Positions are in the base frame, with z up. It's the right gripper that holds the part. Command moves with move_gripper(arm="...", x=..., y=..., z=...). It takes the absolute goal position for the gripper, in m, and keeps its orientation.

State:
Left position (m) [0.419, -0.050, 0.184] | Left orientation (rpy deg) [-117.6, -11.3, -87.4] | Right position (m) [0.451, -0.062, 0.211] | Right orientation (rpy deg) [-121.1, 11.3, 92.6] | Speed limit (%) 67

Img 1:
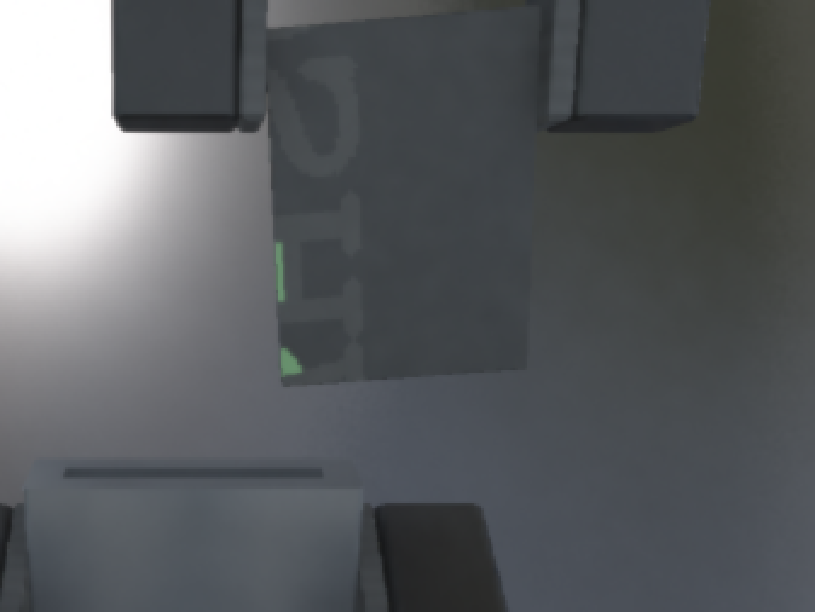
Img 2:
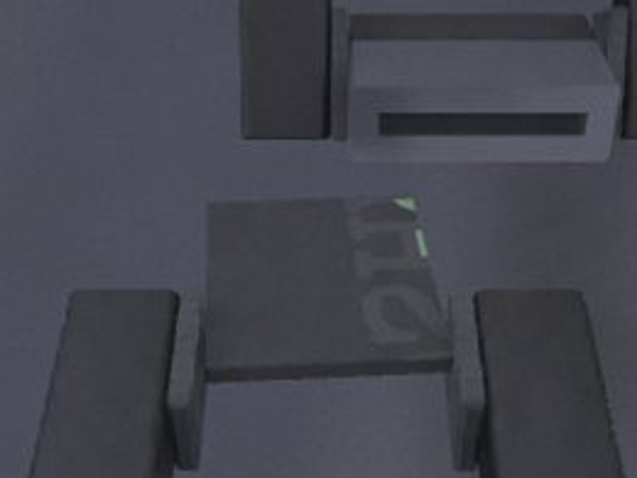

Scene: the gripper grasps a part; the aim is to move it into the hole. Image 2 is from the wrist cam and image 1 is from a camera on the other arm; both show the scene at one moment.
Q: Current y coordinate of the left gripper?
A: -0.050 m
